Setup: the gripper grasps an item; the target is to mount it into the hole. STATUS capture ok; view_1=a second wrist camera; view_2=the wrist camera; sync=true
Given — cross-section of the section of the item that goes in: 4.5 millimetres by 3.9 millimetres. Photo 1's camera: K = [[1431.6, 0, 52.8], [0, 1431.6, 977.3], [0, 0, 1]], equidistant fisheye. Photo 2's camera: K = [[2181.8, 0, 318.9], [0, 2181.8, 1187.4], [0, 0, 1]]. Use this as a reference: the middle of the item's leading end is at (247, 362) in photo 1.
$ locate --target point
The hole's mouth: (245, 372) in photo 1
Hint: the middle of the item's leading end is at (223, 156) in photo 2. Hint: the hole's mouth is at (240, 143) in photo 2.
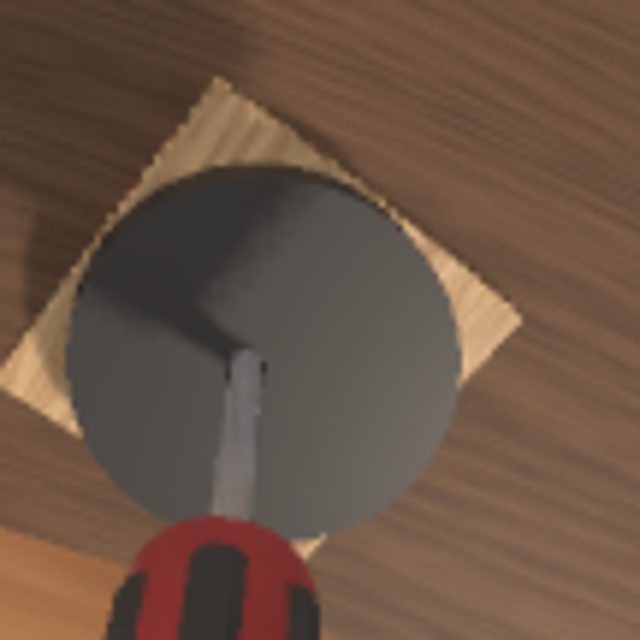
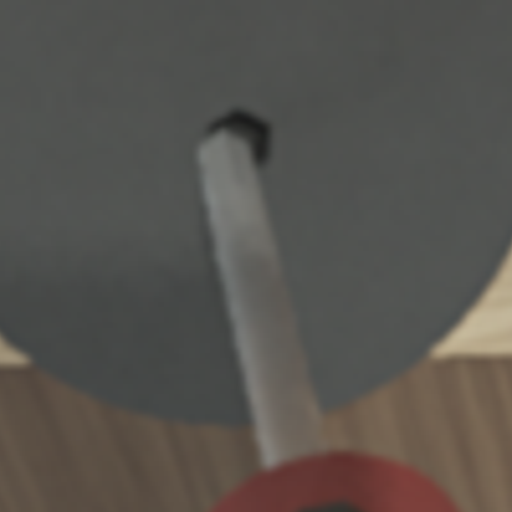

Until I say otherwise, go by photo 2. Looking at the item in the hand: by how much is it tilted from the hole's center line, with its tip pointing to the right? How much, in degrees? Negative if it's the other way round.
-9
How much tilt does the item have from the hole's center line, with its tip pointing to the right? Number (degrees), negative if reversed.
-9
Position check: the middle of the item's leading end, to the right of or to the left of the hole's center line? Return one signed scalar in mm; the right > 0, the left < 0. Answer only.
-1
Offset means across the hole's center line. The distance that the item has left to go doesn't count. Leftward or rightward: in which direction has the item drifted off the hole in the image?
Leftward
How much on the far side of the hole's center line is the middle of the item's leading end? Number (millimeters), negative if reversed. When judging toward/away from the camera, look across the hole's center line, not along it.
1
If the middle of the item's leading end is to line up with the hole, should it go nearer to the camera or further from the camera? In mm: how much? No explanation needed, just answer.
1 mm nearer
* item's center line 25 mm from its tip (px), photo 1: (238, 442)
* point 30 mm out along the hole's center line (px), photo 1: (261, 447)
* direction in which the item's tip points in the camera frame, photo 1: [0.15, -0.75, 0.65]
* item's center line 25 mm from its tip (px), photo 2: (260, 308)
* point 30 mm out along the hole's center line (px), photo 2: (225, 325)
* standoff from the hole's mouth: 0 mm
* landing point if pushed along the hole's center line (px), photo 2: (224, 154)
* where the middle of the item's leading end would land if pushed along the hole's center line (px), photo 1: (246, 361)
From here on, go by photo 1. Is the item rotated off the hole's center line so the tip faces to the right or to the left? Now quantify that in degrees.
7° right
